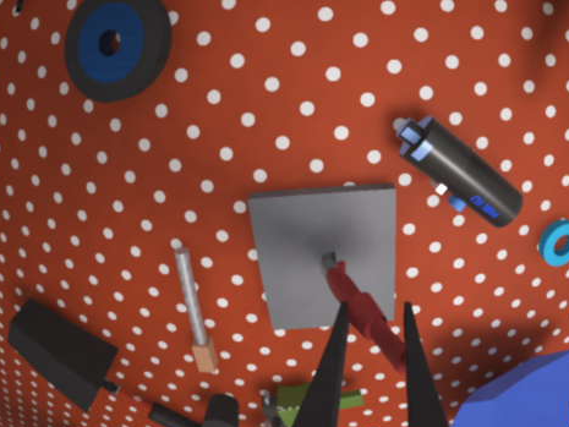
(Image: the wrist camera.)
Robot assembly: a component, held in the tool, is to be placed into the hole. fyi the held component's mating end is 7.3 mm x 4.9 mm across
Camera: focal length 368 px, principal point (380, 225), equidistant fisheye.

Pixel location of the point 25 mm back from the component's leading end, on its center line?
(357, 306)
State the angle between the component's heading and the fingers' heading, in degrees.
34°
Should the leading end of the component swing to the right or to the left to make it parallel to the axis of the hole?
right
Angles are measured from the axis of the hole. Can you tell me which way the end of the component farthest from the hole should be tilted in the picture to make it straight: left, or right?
Left
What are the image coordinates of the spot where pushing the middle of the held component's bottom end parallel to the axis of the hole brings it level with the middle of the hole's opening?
(325, 258)
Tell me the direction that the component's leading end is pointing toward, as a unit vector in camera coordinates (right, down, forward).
[-0.54, -0.48, 0.69]
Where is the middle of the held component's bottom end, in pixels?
(325, 266)
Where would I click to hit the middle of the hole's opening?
(329, 260)
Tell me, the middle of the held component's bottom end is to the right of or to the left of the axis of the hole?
left
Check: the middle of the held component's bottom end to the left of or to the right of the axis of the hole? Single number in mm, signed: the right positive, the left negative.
-1.6
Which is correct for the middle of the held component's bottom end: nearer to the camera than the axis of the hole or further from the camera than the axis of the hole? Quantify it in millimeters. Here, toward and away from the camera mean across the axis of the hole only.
nearer, 0.7 mm
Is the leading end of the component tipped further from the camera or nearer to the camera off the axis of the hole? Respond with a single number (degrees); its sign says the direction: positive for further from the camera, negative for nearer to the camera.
-7
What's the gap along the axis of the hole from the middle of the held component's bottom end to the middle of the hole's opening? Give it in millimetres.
5.5 mm
